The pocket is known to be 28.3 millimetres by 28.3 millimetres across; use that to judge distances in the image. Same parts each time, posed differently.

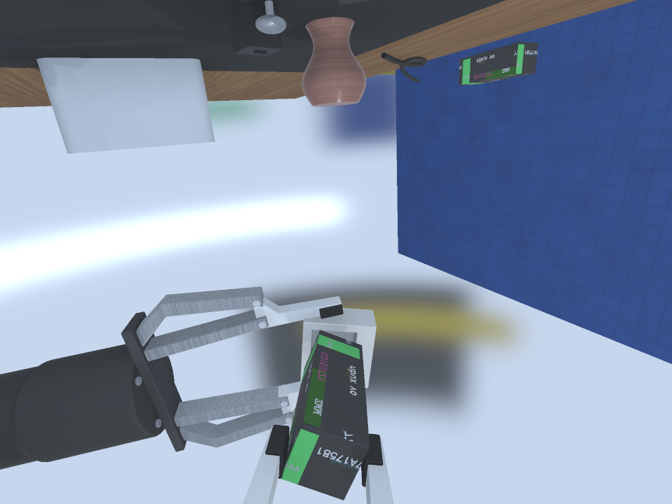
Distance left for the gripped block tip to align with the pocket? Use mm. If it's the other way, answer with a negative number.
0.0

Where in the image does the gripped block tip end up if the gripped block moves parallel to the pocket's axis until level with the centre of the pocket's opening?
(333, 350)

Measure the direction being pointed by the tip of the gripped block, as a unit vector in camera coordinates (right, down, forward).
[0.04, -0.23, 0.97]

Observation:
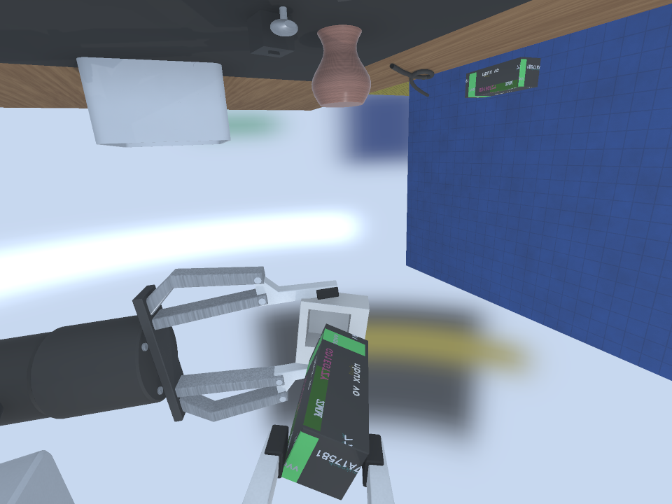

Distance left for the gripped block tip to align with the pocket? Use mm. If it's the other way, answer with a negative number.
8.1

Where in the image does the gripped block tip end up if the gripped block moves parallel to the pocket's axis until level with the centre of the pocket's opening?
(339, 332)

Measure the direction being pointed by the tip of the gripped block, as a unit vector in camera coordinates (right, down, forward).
[0.08, -0.30, 0.95]

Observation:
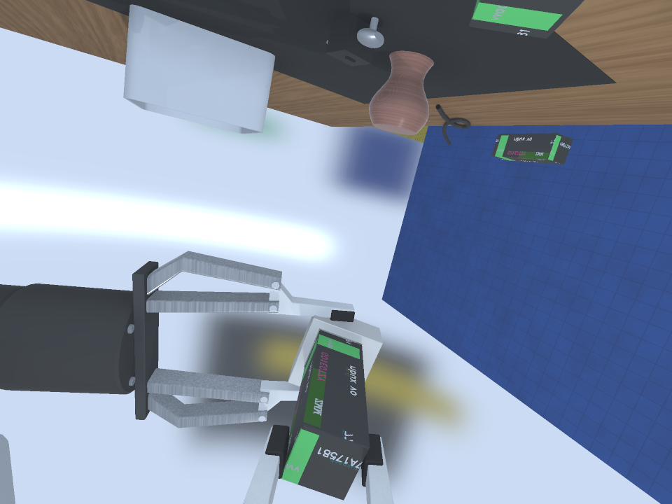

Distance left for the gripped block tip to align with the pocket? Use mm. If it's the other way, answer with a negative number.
0.2

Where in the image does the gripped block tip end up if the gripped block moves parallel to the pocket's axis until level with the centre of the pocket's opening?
(333, 355)

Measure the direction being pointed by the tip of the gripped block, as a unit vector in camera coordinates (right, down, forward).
[0.04, -0.23, 0.97]

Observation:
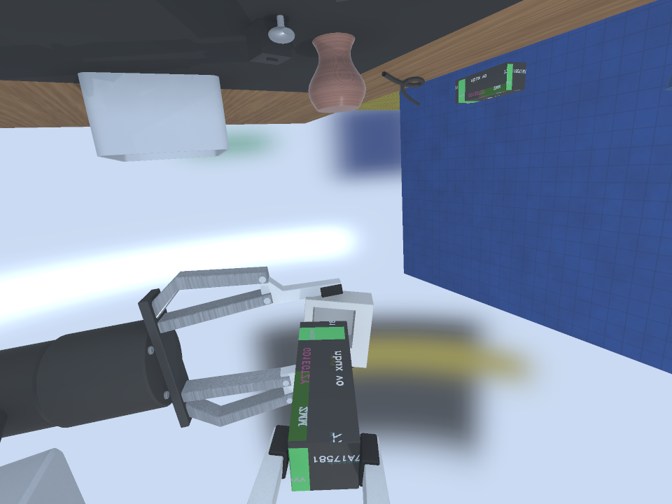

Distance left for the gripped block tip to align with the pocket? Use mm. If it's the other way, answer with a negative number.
-5.0

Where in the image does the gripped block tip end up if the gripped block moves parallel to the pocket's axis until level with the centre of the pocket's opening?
(325, 323)

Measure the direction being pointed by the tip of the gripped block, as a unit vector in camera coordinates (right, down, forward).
[-0.04, -0.39, 0.92]

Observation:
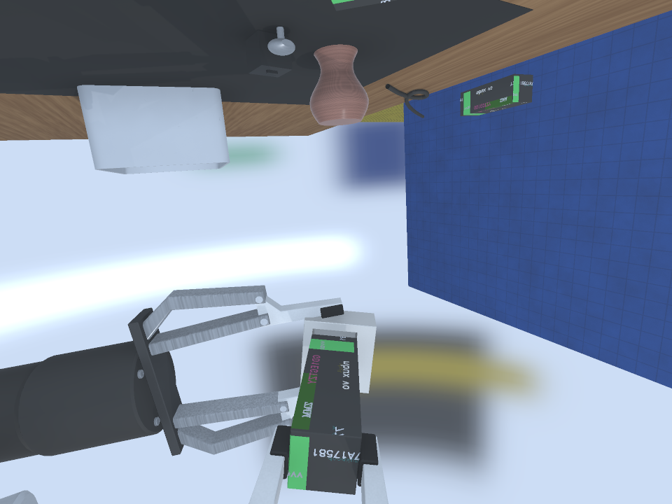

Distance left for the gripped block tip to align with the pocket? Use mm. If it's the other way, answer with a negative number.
0.0

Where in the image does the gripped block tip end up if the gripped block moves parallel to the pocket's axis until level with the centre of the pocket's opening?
(333, 350)

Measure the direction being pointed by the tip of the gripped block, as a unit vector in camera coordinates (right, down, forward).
[0.04, -0.23, 0.97]

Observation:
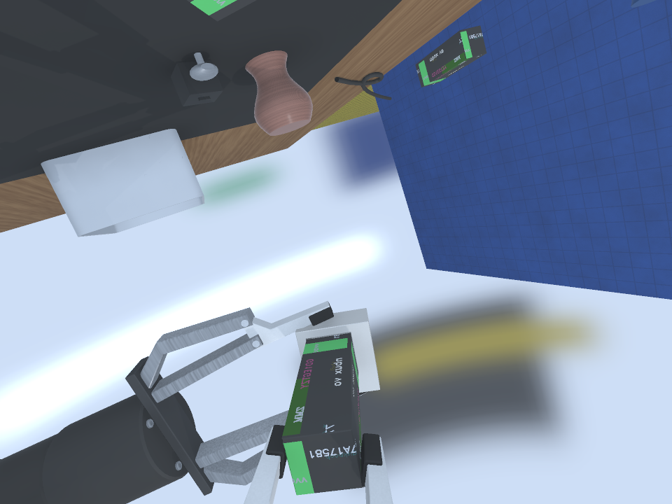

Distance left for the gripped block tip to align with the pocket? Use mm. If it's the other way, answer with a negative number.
0.1

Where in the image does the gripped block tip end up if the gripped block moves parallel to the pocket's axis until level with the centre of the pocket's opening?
(332, 355)

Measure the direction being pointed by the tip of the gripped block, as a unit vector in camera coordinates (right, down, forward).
[0.04, -0.23, 0.97]

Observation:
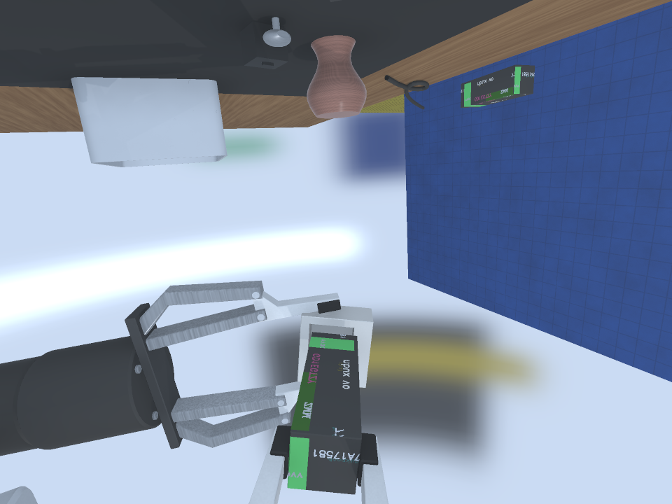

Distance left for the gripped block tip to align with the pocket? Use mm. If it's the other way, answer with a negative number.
2.2

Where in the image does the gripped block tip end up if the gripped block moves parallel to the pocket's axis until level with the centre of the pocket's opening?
(333, 347)

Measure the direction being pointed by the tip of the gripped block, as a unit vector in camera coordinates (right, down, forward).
[0.04, -0.25, 0.97]

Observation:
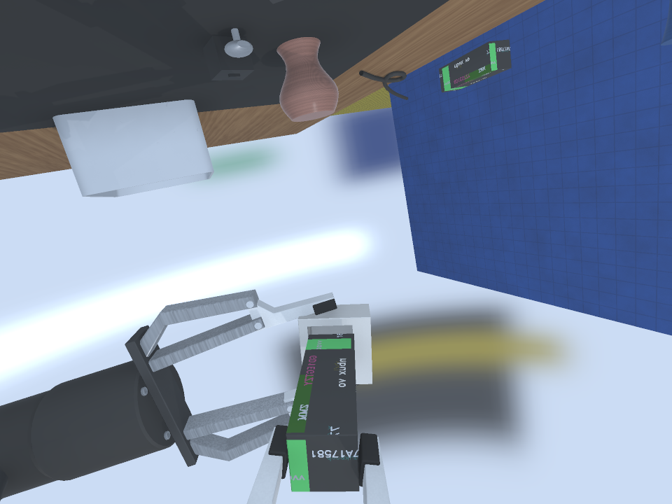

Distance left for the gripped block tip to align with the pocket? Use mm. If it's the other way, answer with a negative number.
1.4

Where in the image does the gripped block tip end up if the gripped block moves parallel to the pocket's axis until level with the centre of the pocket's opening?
(333, 348)

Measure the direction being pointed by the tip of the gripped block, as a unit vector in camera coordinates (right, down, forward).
[0.04, -0.25, 0.97]
